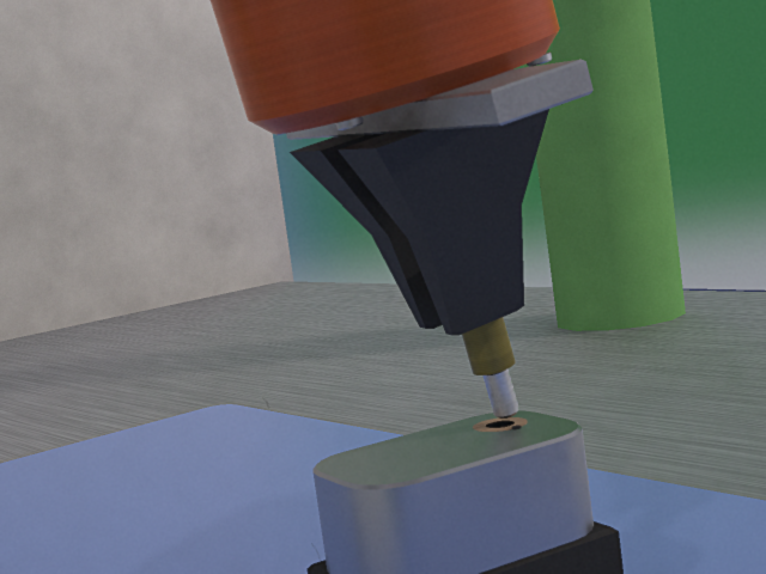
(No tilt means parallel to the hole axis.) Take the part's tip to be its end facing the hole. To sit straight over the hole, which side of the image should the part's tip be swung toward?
Left
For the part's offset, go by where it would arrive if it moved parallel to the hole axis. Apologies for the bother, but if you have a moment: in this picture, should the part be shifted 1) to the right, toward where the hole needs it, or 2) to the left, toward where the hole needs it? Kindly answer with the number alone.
2
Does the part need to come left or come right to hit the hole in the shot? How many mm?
Left, 1.8 mm
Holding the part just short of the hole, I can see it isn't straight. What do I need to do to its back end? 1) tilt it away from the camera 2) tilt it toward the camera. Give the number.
1
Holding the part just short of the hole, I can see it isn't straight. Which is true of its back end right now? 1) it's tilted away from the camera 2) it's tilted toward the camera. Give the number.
2
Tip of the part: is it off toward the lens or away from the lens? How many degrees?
Away from the lens, 6°
